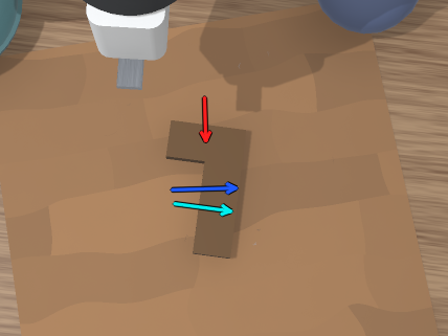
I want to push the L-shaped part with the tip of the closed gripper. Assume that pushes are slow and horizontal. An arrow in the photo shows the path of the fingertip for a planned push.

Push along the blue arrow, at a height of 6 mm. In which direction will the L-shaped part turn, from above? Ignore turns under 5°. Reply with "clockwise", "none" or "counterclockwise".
counterclockwise
